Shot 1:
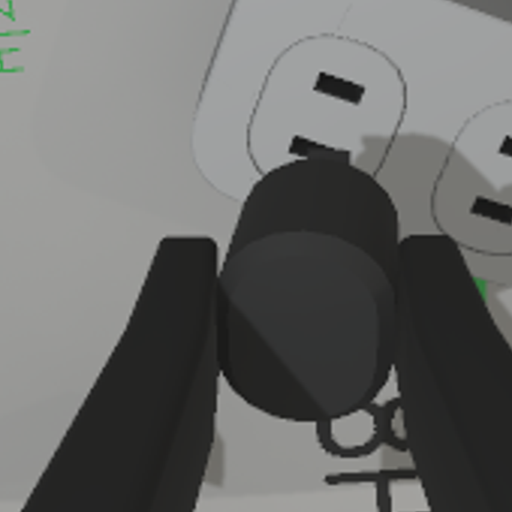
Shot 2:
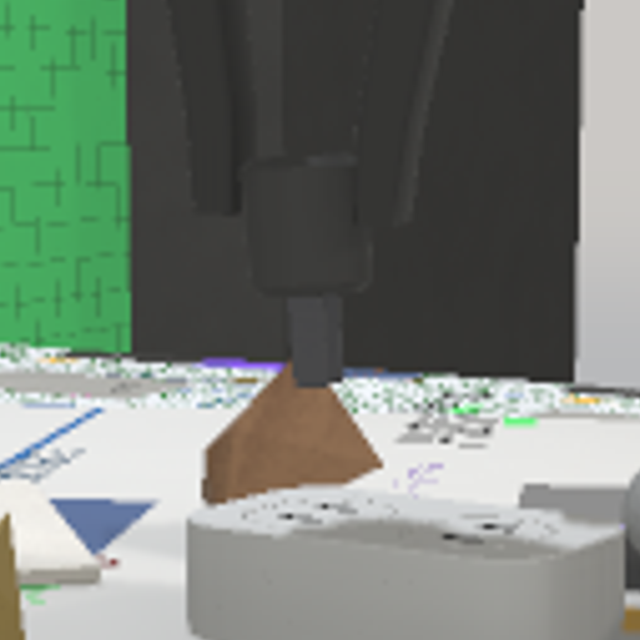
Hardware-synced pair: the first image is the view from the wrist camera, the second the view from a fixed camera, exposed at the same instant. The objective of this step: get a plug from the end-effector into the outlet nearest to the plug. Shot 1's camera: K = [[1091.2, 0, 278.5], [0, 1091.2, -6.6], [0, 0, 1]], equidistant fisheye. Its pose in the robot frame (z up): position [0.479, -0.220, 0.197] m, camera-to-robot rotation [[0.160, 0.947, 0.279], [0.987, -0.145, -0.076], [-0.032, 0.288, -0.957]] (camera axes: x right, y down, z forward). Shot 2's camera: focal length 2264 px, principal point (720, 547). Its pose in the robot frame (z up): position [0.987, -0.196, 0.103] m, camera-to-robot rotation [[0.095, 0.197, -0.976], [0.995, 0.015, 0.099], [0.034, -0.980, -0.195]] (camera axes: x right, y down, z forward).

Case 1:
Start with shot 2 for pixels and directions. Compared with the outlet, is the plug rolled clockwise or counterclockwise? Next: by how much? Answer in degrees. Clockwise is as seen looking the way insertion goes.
counterclockwise, 20 deg
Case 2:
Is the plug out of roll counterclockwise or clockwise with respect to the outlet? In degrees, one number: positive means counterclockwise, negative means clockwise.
20
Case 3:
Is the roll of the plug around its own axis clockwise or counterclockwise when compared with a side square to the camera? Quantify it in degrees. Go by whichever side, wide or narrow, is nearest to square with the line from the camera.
Can't tell exactly from this view: probably between 35 deg clockwise and 3 deg clockwise. A closer look or another angle would help.
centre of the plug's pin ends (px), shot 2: (320, 385)
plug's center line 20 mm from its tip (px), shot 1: (318, 252)
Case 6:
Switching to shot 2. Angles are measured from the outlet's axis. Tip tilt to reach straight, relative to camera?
3° away from the camera.
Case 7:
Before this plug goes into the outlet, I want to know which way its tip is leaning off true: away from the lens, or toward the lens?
Toward the lens
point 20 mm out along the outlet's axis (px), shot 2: (320, 410)
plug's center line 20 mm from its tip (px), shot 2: (312, 278)
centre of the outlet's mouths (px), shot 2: (320, 513)
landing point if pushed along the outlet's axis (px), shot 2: (320, 514)
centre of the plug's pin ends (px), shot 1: (329, 190)
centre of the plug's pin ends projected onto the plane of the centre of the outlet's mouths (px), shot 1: (327, 125)
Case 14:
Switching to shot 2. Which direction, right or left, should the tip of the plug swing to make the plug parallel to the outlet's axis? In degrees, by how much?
left, 4 deg
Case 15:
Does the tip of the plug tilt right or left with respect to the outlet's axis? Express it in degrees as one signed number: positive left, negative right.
-4
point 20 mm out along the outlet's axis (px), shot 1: (327, 170)
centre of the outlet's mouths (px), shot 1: (326, 120)
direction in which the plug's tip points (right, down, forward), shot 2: [0.05, 0.99, 0.16]
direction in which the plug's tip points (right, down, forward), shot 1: [0.12, -0.25, 0.96]
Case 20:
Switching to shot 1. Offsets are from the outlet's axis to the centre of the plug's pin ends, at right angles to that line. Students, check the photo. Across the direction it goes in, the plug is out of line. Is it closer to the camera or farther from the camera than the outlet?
Farther
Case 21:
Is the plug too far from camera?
Yes
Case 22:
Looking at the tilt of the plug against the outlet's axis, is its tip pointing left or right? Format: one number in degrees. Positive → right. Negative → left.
5
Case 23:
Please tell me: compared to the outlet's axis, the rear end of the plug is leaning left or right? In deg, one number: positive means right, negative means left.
-5
